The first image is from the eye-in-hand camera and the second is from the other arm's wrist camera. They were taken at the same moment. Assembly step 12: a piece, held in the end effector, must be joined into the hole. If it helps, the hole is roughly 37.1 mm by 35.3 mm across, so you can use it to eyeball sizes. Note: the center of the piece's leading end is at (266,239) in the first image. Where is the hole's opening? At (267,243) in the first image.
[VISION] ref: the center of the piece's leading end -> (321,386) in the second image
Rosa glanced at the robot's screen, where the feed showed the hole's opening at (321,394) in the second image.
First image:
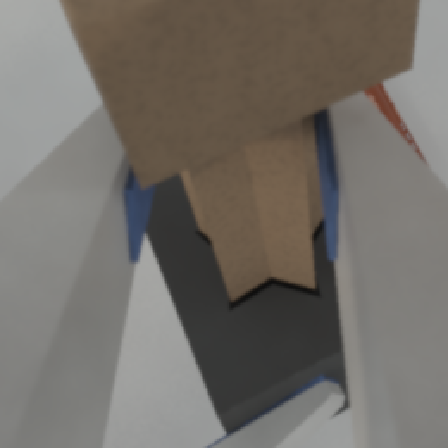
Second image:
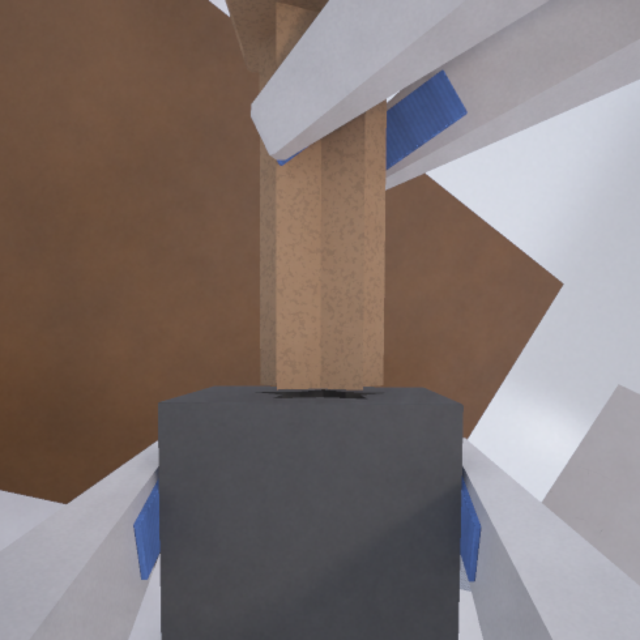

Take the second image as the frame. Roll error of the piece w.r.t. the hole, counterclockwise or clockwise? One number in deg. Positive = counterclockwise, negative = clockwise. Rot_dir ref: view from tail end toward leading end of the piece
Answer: 0
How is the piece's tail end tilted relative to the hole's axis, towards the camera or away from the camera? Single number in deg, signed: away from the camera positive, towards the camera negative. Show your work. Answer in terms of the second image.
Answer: If it were straight, the piece would be seen about 87° from end-on
It's seen about 87° from end-on
Its tail end leans 87 - 87 = 0°
=> 0
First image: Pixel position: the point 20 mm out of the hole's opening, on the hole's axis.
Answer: (261,209)
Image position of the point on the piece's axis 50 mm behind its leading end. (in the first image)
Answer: (247,142)
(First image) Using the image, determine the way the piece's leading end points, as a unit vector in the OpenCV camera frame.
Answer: [0.07, 0.62, 0.78]
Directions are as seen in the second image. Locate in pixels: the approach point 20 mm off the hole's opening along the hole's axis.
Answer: (322,317)
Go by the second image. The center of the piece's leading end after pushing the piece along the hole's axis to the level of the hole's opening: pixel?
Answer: (321,394)
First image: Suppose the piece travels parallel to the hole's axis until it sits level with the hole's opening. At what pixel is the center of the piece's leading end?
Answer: (267,243)
